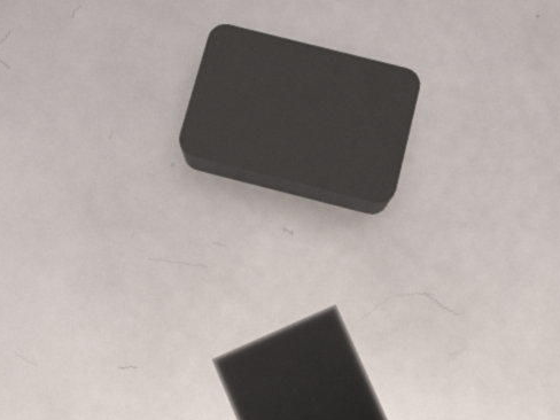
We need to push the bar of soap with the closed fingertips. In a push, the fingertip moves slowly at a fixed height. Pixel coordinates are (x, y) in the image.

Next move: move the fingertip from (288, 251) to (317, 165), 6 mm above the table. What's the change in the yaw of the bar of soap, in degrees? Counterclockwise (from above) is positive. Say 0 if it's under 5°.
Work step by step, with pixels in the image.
In the image, it goes mostly up.
The center of mass is at (299, 120). Projected to the push's height, it's at (298, 124).
The push's line passes right of the center of mass.
Pushing up, right of the center of mass, turns it counterclockwise.
Answer: 11
